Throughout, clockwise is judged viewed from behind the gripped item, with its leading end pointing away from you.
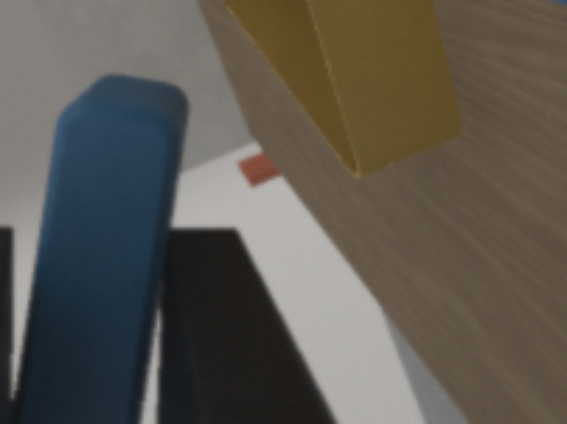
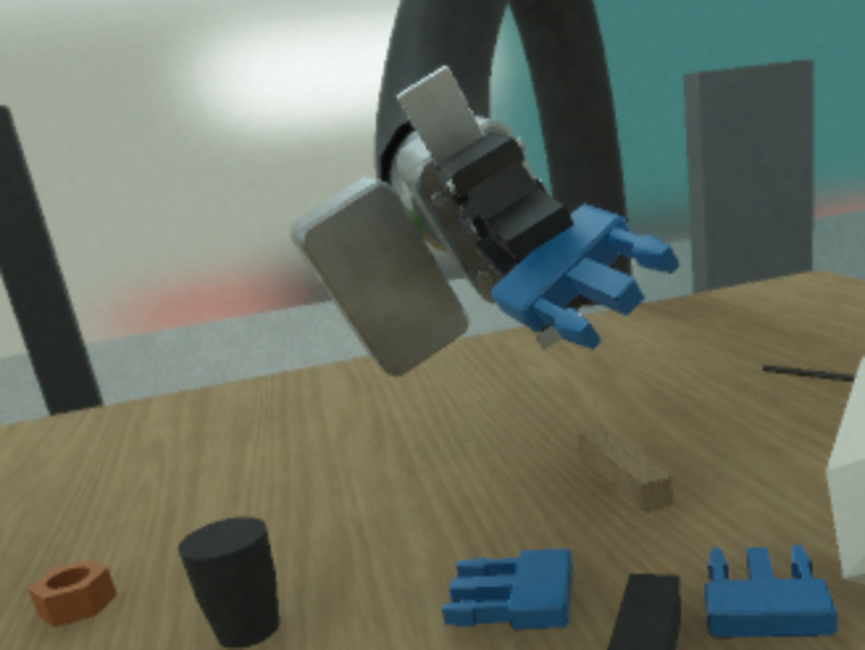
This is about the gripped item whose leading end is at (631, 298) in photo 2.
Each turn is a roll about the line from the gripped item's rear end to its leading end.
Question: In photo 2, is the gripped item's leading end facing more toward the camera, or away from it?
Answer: Toward
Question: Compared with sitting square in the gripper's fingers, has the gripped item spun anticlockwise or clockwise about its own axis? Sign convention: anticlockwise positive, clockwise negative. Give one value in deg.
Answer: -8
